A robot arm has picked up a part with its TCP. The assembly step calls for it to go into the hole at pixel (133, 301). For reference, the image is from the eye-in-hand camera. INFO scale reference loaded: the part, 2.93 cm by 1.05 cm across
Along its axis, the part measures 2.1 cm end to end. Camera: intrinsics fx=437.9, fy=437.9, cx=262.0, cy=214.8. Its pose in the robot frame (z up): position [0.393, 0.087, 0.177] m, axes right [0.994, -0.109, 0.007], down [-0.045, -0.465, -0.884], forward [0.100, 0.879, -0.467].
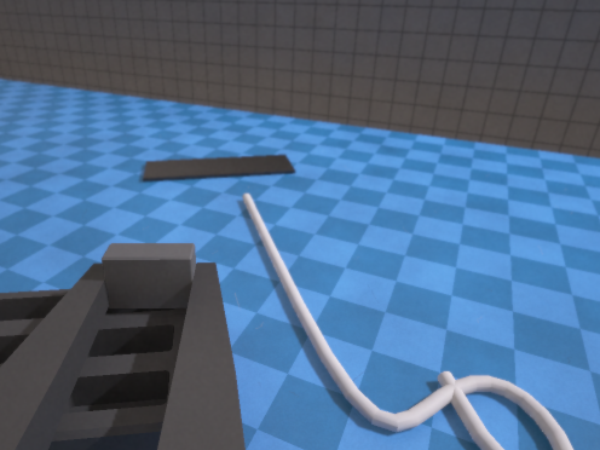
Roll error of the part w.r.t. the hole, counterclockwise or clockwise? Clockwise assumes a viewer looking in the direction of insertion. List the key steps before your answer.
Across its bottom, its midline runs from [115, 300] to [194, 300]
Matched to the hole, that would run from [114, 302] to [195, 298]
So it's rolled about 5° clockwise
=> clockwise
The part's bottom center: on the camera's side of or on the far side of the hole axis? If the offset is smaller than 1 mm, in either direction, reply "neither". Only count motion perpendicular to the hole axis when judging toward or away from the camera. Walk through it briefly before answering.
Bottom at [155, 300], hole at [133, 301]
Gap along the axis ≈ 2.0 mm
Pushed straight in, it lands at [155, 305]
Its miss has a component of 7.8 px towards the camera
Scale that way ≈ 1.73 px/mm
Offset = 7.8 / 1.73 = 4.5 mm
=> camera's side
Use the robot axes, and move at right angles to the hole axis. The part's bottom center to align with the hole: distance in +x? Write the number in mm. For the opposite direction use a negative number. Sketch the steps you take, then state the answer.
Move right ≈ -7.4 mm, along [0.98, 0.21, 0.00]
Move away from the camera ≈ 4.5 mm, along [-0.21, 0.98, 0.00]
x: -7.4 × 0.98 + 4.5 × -0.21 = -8.2 mm
=> -8.2
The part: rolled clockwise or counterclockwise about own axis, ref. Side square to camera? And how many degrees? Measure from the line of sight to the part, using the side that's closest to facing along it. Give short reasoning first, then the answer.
Across its bottom, its midline runs from [115, 300] to [194, 300]
Square to the camera, that would run from [114, 307] to [194, 294]
So it's rolled about 15° clockwise
=> clockwise, 15°
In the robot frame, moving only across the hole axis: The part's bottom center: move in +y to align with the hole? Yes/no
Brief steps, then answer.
Move right ≈ -7.4 mm, along [0.98, 0.21, 0.00]
Move away from the camera ≈ 4.5 mm, along [-0.21, 0.98, 0.00]
y: -7.4 × 0.21 + 4.5 × 0.98 = 2.9 mm
=> yes
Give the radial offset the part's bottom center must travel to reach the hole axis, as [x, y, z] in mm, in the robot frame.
[-8.2, 2.9, 0.0]
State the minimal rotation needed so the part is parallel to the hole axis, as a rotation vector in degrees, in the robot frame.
[2, 0, 0]
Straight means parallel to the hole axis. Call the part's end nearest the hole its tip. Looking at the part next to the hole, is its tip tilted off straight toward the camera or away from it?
Its tip is tilted off toward the camera.
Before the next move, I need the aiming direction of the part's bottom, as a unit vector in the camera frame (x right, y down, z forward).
[-0.01, 0.90, 0.44]
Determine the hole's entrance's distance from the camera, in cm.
16.8 cm
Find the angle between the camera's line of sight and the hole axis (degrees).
53°
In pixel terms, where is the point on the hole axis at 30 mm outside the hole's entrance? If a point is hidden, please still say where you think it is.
[121, 229]
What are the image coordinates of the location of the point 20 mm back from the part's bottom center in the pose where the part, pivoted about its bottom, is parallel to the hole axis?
[148, 252]
